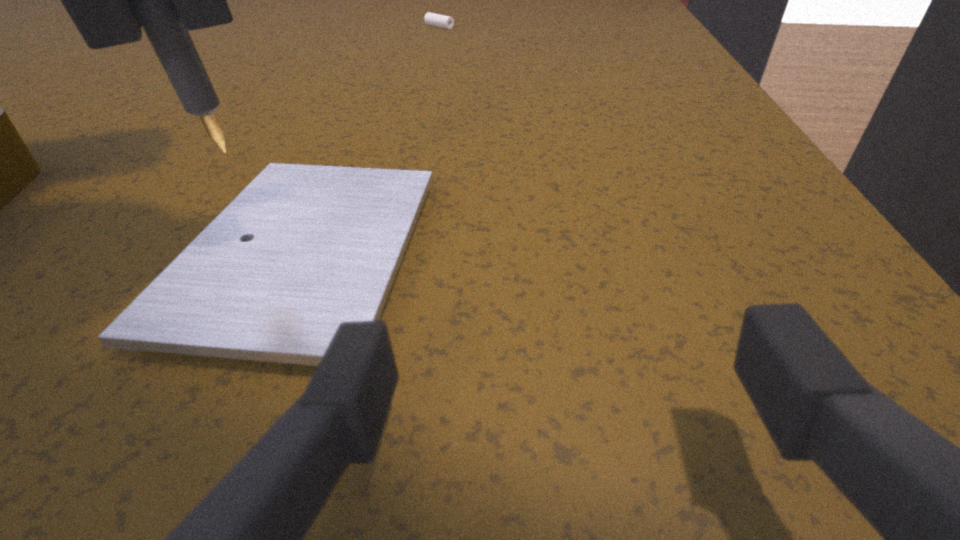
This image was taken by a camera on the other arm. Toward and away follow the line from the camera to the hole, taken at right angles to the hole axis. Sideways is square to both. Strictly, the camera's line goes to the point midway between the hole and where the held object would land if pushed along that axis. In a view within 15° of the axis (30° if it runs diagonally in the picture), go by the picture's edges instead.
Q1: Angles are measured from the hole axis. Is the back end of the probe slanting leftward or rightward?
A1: It slants leftward.
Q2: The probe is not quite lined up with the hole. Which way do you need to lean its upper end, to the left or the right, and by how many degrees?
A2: To the right, 6°
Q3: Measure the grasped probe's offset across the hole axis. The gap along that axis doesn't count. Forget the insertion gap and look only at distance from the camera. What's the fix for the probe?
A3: Move it away from the camera.
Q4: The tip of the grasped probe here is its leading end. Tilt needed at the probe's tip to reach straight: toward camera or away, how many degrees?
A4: Toward, 6°
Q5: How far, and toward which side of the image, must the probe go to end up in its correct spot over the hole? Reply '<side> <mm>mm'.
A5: left 2.2mm
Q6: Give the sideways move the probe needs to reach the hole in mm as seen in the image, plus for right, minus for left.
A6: -2.2 mm
